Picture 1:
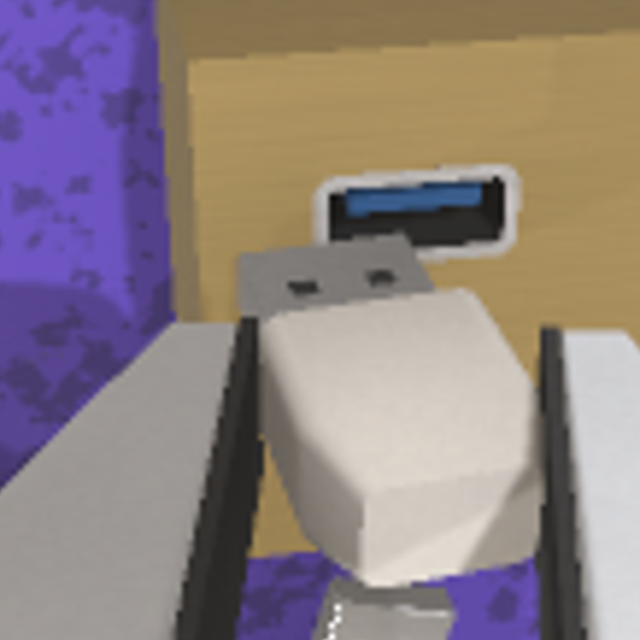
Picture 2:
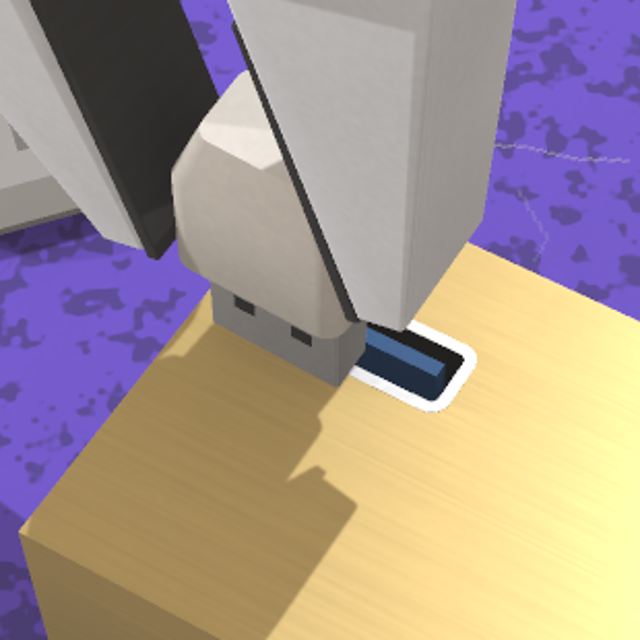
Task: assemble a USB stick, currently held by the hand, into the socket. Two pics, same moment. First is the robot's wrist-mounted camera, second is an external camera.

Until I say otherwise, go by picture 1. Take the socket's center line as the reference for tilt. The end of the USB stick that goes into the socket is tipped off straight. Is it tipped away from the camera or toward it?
toward

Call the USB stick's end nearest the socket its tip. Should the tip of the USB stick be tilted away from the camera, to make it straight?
Yes

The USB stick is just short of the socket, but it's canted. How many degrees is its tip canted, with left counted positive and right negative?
+4°

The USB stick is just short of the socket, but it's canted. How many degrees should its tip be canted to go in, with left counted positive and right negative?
-4°

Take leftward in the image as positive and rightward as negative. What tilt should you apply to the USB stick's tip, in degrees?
-4°

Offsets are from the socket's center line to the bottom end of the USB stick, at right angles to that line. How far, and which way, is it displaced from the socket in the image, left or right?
7.7 mm left
